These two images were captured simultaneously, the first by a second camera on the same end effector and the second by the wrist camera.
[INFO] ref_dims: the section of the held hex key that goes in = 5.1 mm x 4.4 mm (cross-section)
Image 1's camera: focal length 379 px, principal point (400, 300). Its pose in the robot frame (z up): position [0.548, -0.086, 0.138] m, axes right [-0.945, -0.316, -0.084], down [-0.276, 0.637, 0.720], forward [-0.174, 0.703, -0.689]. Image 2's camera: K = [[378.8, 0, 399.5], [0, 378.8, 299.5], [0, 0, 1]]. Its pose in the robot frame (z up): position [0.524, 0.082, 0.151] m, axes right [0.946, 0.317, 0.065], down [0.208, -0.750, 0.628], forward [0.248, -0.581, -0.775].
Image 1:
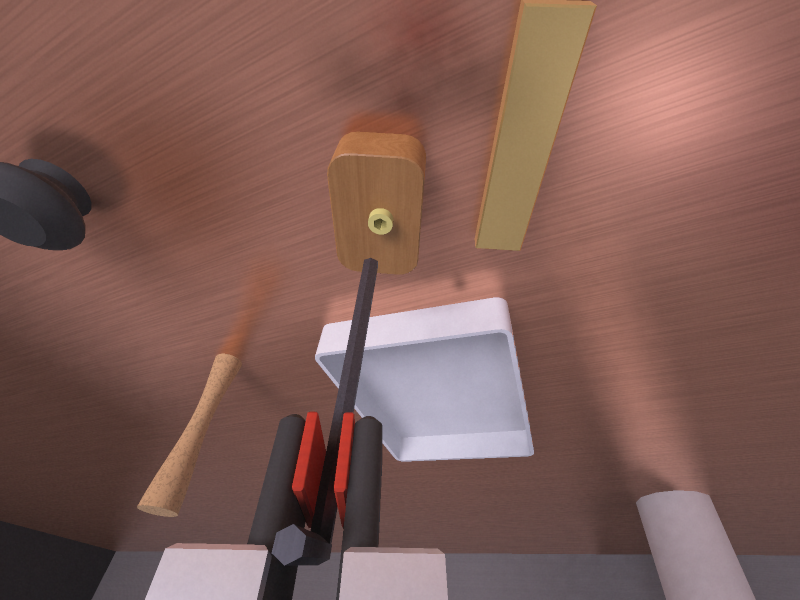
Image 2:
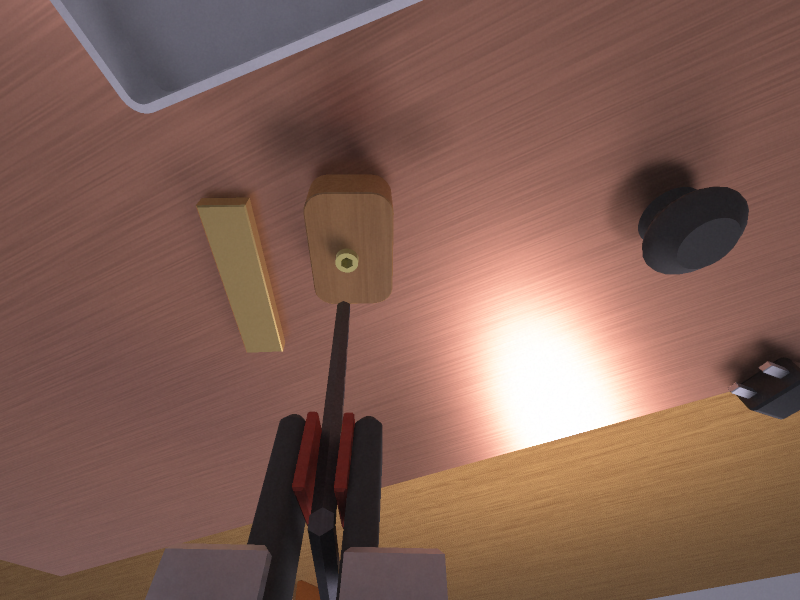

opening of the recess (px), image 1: (380, 224)
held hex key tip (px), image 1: (371, 262)
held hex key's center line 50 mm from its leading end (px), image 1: (343, 416)
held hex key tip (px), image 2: (343, 306)
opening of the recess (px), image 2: (346, 263)
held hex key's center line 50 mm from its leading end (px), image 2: (333, 412)
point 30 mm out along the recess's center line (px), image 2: (342, 311)
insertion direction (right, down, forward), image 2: [-0.07, -0.63, 0.78]
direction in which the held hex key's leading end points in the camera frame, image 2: [-0.08, -0.50, 0.86]
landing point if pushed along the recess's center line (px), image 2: (346, 268)
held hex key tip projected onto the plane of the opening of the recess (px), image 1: (380, 218)
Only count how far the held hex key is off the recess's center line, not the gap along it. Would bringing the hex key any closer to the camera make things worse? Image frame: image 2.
No
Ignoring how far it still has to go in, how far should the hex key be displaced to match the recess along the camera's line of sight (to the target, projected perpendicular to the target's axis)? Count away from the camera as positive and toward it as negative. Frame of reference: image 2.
-2.4 mm
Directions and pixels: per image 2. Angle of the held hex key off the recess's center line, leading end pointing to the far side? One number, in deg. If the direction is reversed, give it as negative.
9
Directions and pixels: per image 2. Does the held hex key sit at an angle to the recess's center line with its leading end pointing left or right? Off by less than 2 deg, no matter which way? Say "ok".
ok
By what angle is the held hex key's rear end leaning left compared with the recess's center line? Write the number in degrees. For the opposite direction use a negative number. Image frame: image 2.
1
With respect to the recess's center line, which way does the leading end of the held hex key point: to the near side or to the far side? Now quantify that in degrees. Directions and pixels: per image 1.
near side, 9 deg
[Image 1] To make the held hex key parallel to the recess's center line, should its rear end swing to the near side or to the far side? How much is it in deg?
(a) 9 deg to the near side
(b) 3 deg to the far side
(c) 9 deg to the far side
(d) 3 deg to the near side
a
